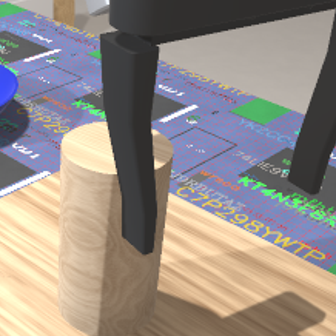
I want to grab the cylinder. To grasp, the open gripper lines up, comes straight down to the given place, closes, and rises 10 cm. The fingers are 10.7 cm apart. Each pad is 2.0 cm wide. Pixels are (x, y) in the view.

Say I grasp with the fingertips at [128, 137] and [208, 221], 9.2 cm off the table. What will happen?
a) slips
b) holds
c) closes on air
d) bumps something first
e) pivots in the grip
a
